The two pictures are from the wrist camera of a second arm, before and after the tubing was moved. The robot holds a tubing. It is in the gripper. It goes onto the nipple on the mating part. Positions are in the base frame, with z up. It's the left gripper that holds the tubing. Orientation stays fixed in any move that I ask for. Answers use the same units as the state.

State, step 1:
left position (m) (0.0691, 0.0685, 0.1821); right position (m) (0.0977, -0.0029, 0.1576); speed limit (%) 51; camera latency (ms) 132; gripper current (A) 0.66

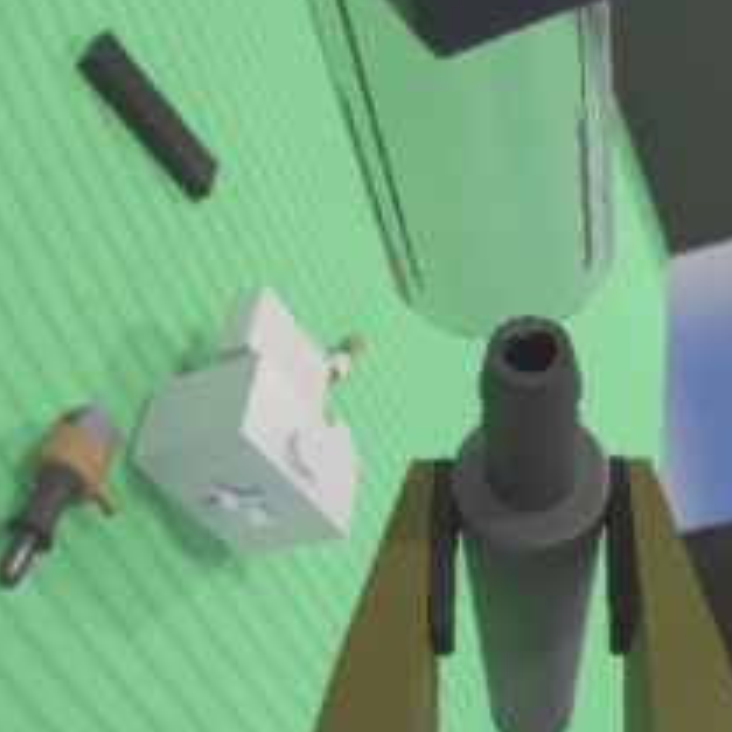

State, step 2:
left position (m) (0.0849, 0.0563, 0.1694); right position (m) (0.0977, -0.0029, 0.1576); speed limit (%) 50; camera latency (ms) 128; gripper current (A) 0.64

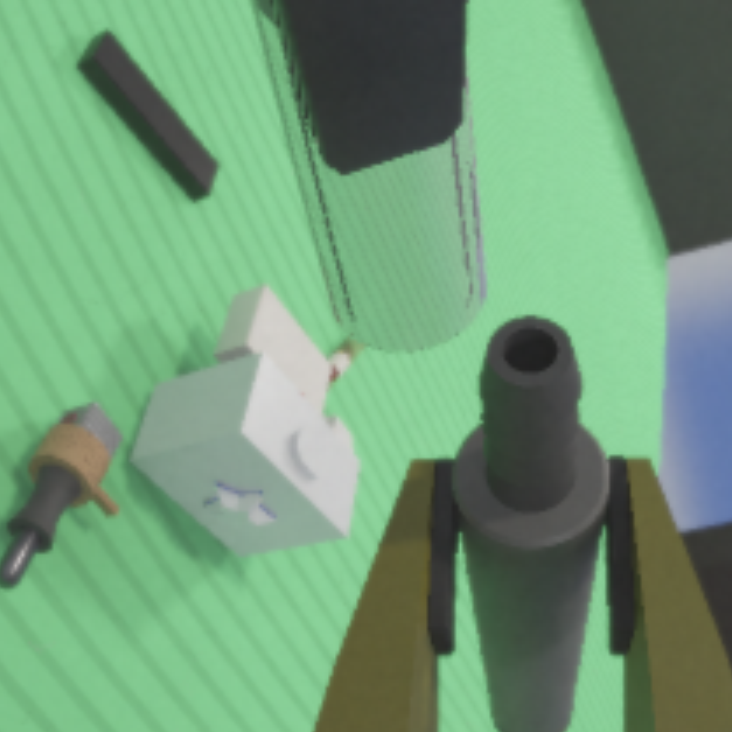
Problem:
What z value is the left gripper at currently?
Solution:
0.1694
